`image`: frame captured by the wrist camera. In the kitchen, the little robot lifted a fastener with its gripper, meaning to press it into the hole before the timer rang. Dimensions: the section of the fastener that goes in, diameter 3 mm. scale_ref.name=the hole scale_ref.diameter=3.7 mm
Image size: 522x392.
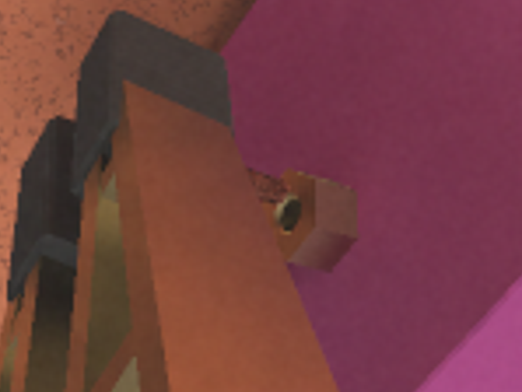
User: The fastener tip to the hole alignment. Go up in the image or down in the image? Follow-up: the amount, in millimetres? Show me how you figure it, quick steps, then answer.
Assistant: Tip at [280, 192], hole at [287, 214]
Gap along the axis ≈ 1.1 mm
Pushed straight in, it lands at [287, 194]
Its miss has a component of 18.9 px up in the image
Scale that way ≈ 8.92 px/mm
Offset = 18.9 / 8.92 = 2.1 mm
=> 2.1 mm down
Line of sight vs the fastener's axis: 52°
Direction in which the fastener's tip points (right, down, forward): [0.81, 0.28, 0.51]
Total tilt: 3°
